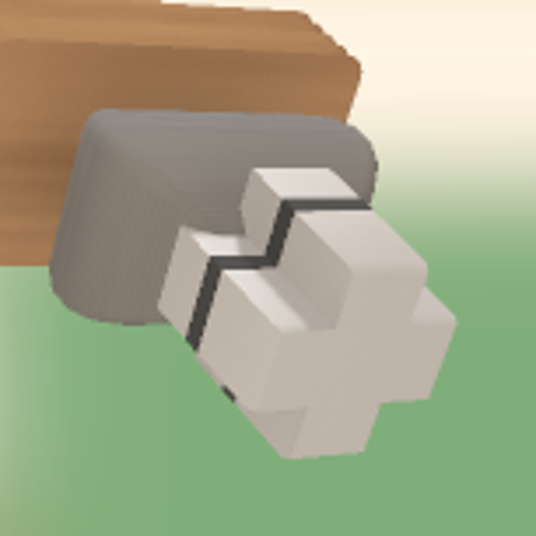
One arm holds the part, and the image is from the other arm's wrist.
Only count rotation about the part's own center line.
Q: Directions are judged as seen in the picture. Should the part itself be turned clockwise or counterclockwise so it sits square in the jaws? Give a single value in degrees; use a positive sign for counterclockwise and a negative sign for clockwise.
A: -21

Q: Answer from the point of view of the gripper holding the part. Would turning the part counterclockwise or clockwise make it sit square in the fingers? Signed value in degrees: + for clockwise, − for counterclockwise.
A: -21
